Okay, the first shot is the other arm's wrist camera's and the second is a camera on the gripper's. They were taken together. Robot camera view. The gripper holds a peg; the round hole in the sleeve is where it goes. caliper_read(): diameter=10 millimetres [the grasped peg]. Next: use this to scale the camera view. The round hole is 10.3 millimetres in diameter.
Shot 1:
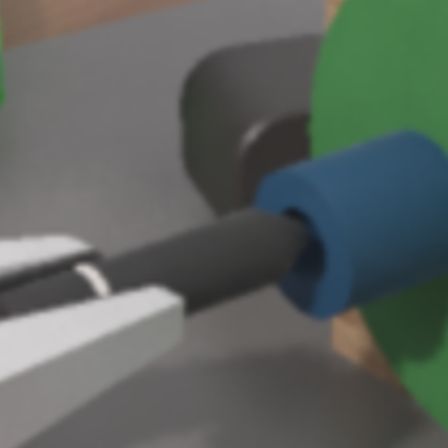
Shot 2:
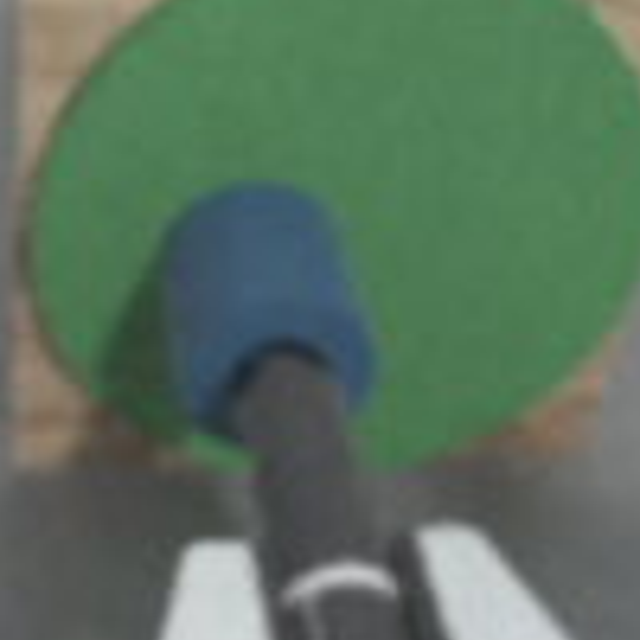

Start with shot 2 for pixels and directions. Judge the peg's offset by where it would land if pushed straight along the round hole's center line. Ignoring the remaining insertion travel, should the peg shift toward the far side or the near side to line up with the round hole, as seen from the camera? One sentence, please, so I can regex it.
It should shift toward the far side.
